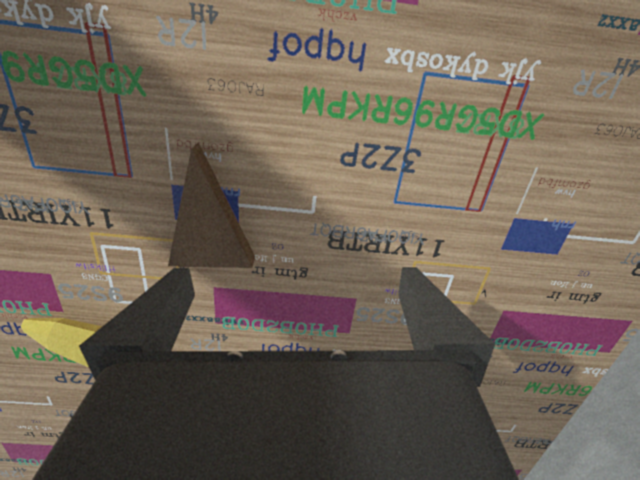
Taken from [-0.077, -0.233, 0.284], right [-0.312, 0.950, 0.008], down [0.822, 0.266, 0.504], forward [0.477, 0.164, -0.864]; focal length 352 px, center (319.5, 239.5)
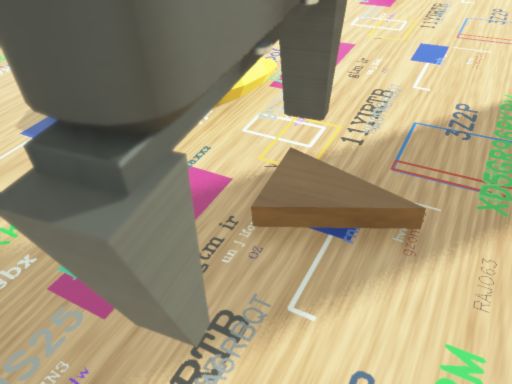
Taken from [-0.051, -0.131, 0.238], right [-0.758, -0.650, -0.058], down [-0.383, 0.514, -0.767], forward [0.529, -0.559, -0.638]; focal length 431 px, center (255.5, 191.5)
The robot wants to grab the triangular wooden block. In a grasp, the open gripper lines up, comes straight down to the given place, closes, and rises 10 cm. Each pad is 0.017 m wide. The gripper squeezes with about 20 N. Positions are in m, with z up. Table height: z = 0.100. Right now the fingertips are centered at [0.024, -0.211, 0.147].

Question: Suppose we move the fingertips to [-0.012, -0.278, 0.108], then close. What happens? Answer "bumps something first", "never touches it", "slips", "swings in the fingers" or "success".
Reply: success

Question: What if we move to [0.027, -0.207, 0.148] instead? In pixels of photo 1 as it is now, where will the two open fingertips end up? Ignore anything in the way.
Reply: [198, 288] and [404, 287]

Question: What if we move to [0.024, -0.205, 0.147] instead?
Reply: [203, 283] and [409, 283]
